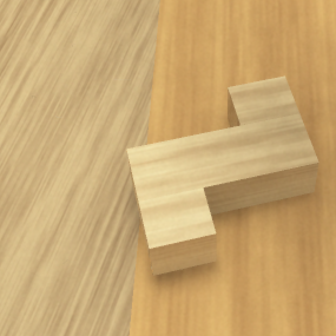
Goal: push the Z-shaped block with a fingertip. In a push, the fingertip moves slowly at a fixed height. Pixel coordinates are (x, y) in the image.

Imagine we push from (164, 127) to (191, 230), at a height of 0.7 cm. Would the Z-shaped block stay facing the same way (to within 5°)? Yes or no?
No
